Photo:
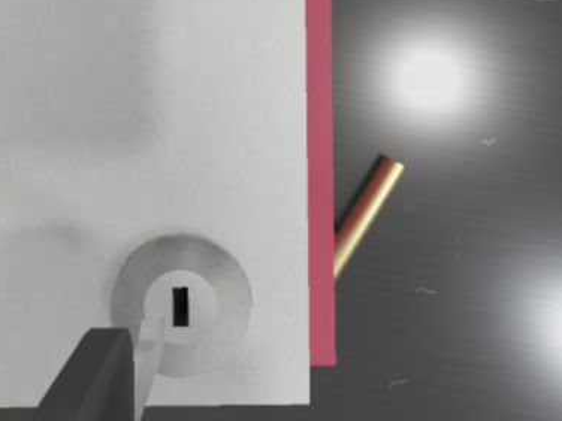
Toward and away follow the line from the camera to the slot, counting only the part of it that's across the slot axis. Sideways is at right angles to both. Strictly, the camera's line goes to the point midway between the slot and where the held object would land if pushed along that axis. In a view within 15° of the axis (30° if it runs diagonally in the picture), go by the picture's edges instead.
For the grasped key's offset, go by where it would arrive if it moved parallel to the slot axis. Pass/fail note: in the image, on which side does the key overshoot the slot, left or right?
Left
